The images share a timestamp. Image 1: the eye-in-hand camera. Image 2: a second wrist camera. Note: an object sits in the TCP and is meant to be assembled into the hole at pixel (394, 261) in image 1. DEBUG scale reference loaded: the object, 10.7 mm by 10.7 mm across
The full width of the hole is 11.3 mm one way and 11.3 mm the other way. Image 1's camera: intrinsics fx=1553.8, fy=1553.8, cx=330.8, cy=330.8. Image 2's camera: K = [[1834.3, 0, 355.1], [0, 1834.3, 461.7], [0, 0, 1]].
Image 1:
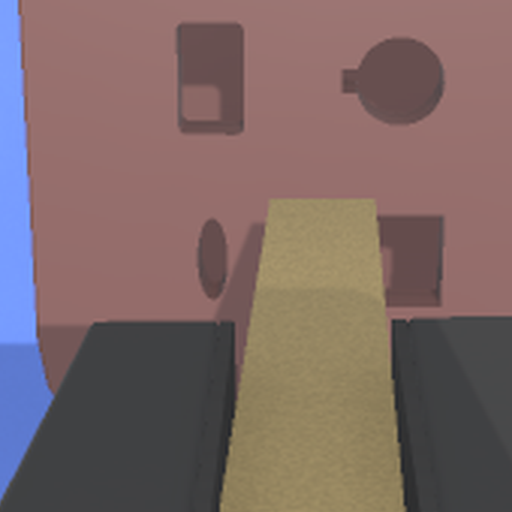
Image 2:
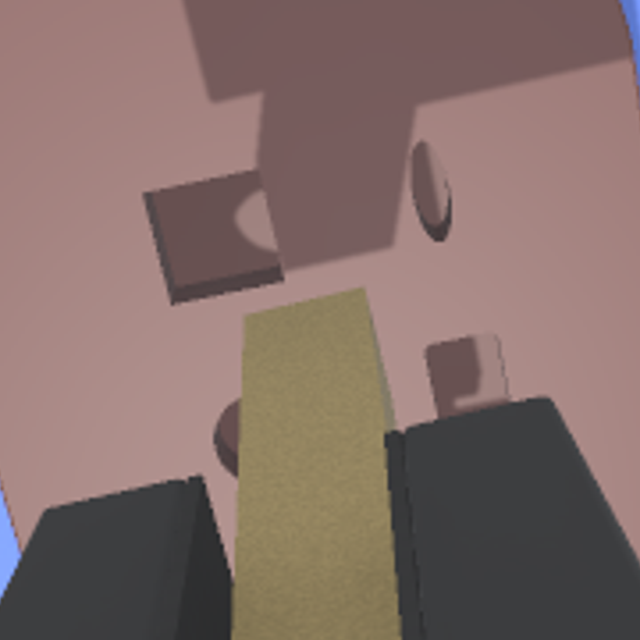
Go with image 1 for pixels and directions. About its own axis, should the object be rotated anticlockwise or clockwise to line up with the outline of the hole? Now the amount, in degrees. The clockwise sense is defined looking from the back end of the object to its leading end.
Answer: Clockwise, 1 degree
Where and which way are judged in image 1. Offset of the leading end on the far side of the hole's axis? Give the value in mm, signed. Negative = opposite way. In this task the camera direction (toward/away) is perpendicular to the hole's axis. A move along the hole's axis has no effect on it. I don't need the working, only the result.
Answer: -8.7
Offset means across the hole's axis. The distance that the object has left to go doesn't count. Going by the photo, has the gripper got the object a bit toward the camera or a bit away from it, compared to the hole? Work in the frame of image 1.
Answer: A bit toward the camera, 8.7 mm.
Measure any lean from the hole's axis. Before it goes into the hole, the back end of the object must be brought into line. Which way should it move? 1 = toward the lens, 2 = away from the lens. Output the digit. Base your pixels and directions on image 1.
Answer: 2
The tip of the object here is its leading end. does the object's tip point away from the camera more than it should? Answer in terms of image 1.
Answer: yes
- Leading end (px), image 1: (323, 249)
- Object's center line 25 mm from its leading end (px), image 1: (320, 327)
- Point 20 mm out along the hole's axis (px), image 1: (404, 323)
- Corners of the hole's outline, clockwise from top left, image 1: (346, 214), (444, 215), (440, 307), (344, 306)
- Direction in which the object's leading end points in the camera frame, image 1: [0.00, -0.33, 0.95]
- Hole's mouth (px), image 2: (214, 237)
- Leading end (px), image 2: (318, 357)
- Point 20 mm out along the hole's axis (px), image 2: (200, 296)
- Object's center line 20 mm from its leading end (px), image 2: (325, 447)
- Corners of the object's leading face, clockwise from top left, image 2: (243, 315), (364, 286), (392, 398), (274, 426)
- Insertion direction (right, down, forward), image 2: [-0.02, -0.37, 0.93]
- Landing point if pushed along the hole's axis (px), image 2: (319, 295)
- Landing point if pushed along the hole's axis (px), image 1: (321, 196)
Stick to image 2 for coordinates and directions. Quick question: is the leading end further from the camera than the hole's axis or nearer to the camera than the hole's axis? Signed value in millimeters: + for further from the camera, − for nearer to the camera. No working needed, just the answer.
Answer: 4.5
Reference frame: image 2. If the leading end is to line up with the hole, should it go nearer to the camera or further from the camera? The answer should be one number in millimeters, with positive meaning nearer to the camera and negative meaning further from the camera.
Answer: 4.5
